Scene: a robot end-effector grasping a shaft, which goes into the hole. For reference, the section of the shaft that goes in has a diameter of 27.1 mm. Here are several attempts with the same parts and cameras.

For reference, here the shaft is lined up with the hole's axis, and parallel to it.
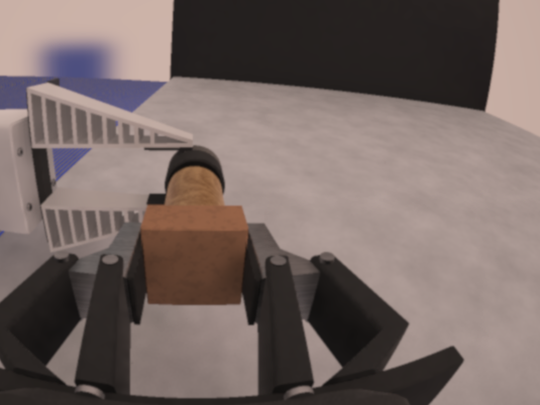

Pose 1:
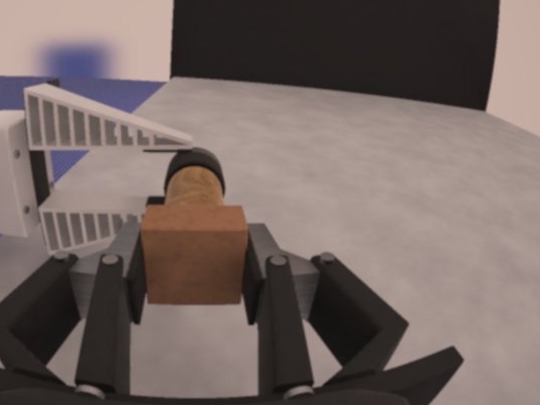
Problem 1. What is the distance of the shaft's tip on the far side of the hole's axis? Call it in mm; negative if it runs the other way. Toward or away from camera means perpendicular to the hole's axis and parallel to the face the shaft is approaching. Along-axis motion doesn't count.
-0.1
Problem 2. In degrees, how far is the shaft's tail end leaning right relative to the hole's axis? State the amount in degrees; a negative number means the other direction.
0
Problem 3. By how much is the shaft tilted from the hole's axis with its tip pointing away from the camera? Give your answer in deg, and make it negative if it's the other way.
0
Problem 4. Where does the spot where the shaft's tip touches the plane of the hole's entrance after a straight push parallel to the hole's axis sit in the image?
[194, 189]

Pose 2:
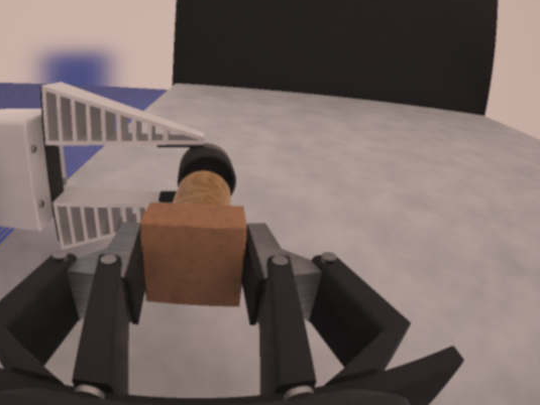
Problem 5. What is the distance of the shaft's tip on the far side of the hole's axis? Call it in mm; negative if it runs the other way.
3.0
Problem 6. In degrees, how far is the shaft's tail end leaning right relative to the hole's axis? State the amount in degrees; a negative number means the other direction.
-4
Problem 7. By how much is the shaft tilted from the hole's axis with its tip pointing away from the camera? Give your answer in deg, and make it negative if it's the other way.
2
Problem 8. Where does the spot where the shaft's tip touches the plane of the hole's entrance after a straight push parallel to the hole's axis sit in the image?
[203, 188]

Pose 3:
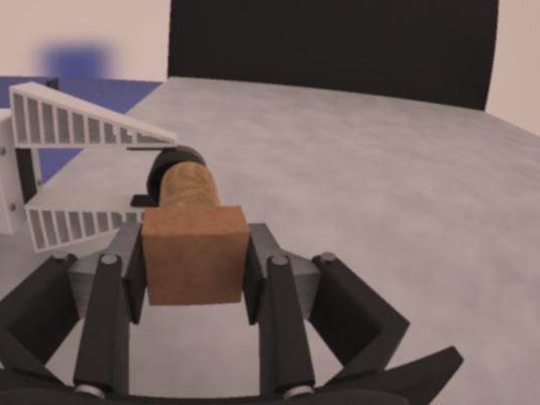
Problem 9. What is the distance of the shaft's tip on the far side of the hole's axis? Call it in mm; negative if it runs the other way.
-1.9
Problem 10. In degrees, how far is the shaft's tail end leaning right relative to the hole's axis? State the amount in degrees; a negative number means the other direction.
4
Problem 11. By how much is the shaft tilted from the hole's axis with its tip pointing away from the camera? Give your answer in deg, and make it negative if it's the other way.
-3
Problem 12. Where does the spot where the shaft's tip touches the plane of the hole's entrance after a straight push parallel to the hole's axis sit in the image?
[188, 185]

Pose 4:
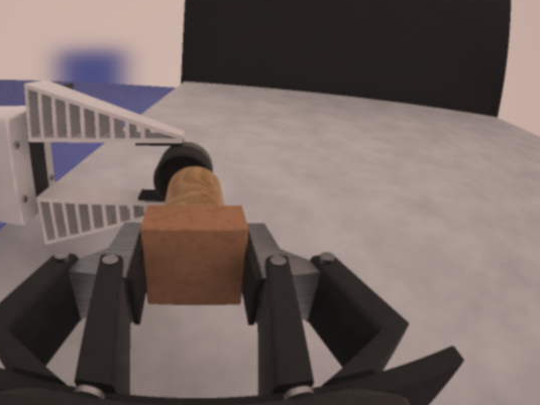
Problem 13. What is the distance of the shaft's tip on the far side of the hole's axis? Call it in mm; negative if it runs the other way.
0.9
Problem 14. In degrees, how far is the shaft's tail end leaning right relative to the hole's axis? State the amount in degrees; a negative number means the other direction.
3
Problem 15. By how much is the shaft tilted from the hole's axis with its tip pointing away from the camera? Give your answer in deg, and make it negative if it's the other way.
-1
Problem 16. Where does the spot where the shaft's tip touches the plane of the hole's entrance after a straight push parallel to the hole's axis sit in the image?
[195, 185]

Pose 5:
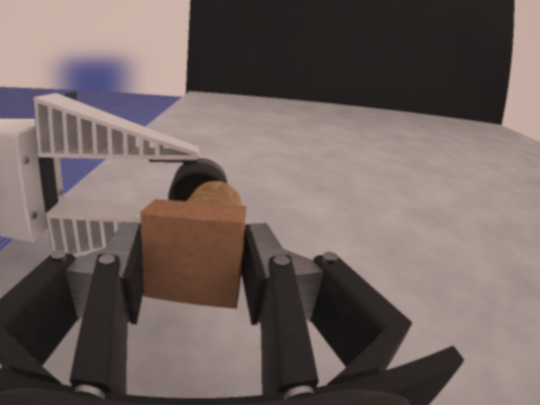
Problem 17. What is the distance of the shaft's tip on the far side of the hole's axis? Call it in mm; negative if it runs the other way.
2.4
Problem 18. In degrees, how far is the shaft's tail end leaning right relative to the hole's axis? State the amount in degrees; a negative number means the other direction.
-8
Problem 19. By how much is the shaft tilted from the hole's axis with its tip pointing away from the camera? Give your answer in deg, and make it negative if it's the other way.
7
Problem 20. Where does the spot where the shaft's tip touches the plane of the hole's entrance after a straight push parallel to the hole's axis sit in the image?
[216, 204]

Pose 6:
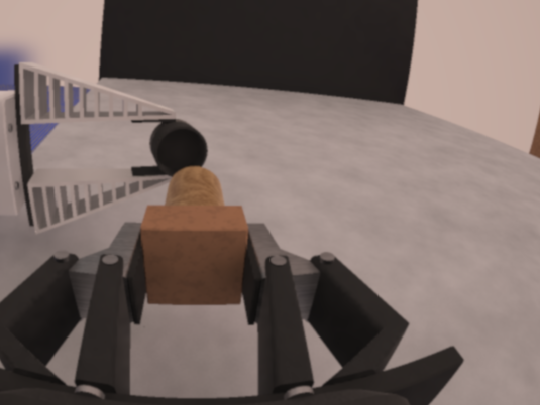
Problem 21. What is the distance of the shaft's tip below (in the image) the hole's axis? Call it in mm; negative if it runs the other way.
11.7
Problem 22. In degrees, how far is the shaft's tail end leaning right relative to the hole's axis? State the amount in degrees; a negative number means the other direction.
-15
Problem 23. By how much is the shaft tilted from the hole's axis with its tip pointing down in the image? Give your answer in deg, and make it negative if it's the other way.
-1
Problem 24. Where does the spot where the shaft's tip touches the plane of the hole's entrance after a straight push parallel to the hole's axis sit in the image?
[181, 171]

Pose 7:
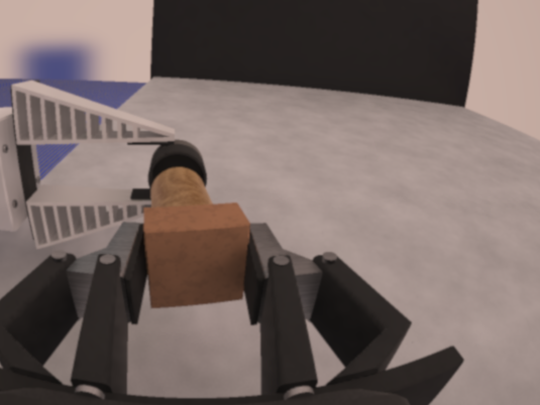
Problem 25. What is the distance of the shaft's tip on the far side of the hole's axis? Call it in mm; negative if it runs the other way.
2.6
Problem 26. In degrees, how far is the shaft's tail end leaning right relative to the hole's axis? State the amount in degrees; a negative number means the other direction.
5
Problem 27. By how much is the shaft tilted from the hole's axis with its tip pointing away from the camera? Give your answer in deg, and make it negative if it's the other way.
0
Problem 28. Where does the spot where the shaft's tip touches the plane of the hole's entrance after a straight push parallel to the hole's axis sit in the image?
[177, 184]
